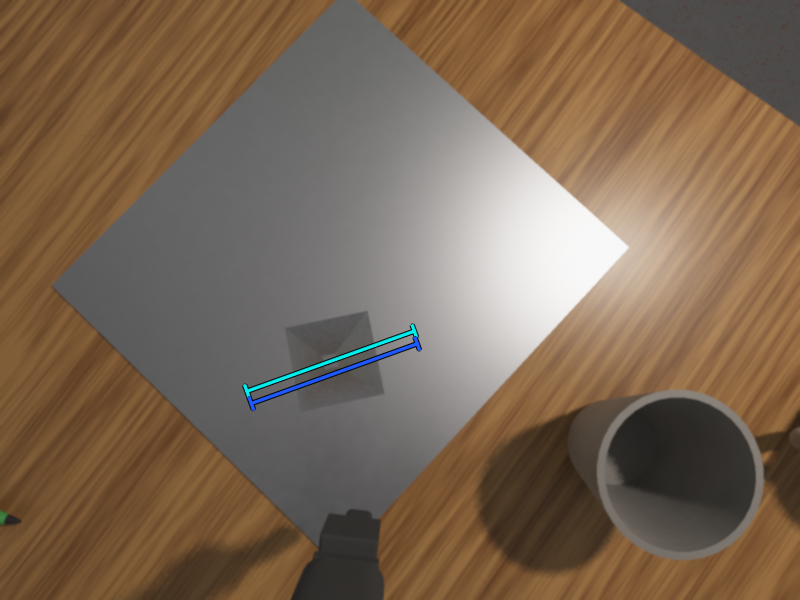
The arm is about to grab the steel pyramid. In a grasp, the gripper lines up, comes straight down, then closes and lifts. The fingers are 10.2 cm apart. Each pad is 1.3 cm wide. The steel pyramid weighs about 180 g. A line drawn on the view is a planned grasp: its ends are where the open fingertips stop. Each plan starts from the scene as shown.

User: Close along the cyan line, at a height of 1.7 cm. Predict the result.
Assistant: It slips out of the fingers as they lift.

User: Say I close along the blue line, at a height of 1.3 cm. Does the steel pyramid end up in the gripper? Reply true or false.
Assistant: false

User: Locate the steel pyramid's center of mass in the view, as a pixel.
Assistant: (333, 361)
